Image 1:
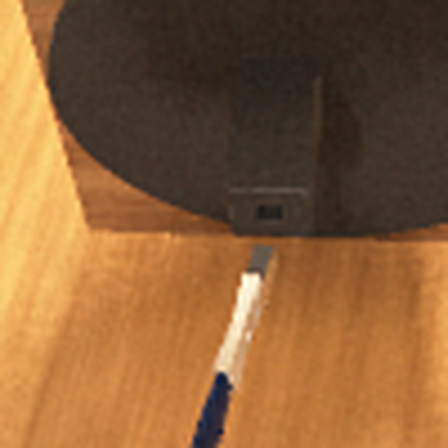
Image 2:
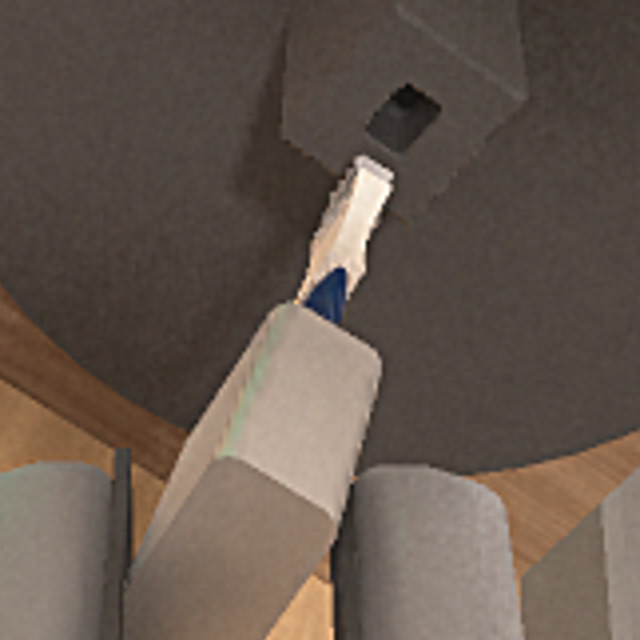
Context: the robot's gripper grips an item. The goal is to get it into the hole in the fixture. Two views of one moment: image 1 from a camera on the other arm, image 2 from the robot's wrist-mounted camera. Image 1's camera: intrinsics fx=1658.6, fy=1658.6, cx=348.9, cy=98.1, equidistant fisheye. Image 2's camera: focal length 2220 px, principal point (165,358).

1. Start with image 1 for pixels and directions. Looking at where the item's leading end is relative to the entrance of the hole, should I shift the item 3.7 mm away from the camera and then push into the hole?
No. That move goes the wrong way. Swing the item's rear end 11.4° right and 2.4° away from the camera, pivoting on its tip. Twist it 7.4° clockwise, as seen from its rear end. Shift the item 3.7 mm towards the camera. Then push it straight in.
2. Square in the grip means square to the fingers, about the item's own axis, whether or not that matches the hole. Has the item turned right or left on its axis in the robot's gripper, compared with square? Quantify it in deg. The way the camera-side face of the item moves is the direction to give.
29.7° right
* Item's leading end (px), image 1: (266,253)
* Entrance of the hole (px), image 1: (269,215)
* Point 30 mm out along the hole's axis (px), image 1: (251,435)
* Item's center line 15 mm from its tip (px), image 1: (234,354)
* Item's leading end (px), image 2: (362,187)
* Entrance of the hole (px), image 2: (403,121)
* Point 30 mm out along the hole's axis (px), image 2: (409,391)
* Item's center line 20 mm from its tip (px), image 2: (317,308)
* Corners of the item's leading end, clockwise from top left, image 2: (360,151), (395,173), (363,221), (329,200)
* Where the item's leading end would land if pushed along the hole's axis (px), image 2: (362,160)
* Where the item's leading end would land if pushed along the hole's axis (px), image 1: (268,229)
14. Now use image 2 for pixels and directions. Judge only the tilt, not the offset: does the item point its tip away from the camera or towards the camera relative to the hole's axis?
Away
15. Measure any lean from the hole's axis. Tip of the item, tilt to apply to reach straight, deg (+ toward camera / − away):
9.8°
